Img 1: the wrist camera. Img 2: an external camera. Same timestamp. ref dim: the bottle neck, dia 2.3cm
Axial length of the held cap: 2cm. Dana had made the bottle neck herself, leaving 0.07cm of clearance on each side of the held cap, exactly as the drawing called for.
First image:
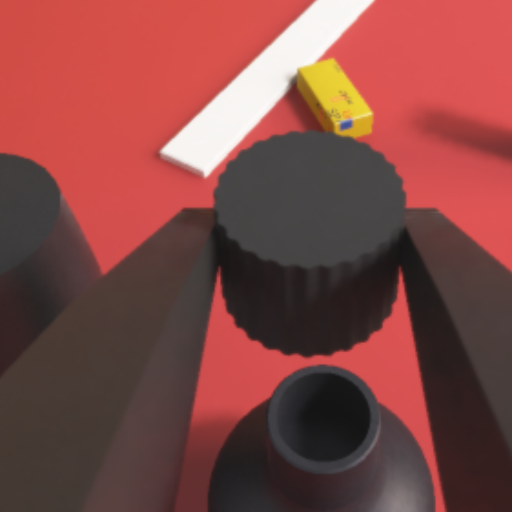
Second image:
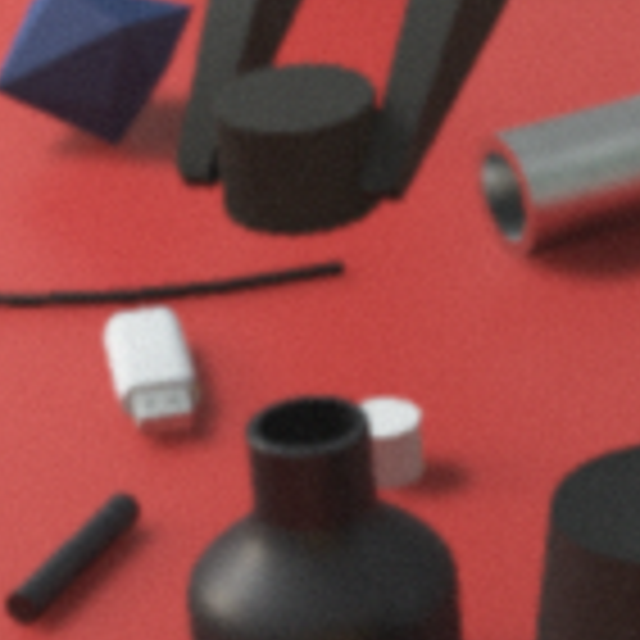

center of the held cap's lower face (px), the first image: [309, 281]
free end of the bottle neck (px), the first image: [323, 415]
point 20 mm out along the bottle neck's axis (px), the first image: [324, 358]
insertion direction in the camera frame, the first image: [0.00, 0.78, 0.63]
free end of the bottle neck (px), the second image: [307, 422]
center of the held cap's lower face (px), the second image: [304, 199]
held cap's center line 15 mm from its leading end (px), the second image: [296, 123]
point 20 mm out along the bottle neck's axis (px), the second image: [298, 324]
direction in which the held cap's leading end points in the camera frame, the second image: [0.08, 0.92, 0.38]
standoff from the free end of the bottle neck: 44.3 mm
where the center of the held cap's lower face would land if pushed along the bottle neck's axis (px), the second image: [324, 421]
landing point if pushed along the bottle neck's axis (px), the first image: [309, 420]
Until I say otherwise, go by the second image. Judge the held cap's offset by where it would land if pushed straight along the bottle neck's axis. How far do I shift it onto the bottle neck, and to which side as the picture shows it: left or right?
3.0 mm to the left
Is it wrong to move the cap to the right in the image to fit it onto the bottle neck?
Yes
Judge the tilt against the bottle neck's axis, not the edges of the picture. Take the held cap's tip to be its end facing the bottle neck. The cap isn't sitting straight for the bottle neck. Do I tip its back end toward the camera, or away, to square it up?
Away
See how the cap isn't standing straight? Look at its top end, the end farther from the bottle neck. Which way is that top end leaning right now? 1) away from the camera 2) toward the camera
2
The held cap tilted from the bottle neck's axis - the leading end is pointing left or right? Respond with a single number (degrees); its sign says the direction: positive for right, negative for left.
1
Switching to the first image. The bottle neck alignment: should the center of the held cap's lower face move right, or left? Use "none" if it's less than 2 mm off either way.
right
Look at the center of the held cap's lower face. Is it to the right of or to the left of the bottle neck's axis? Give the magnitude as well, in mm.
2.8 mm left
